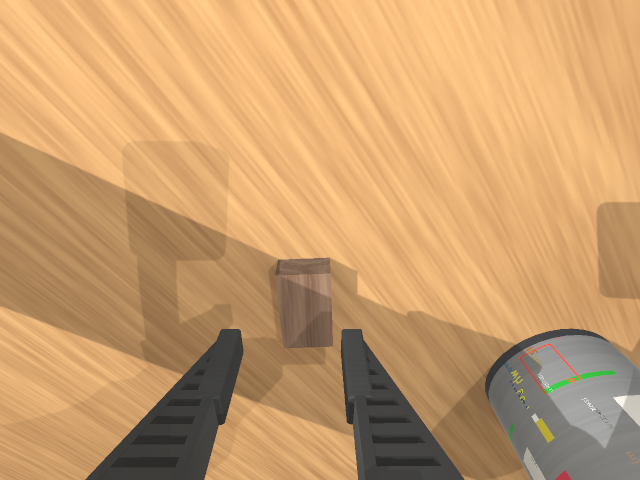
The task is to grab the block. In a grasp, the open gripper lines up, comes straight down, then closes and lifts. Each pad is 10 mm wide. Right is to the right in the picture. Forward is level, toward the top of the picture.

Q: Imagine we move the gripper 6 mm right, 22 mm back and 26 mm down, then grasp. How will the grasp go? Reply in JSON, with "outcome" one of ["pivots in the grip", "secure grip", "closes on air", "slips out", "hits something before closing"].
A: {"outcome": "secure grip"}

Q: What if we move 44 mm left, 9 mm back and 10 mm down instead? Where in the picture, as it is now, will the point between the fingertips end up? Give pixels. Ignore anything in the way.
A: [193, 341]

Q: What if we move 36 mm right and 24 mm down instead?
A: [373, 302]
